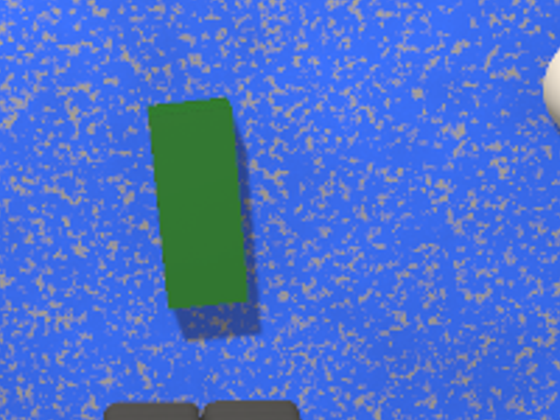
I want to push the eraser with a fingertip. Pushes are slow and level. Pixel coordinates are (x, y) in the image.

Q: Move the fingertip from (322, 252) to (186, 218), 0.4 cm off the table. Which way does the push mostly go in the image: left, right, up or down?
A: left

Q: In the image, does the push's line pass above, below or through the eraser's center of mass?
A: Below it

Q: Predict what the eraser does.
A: It slides, and turns clockwise by about 40° (seen from above).
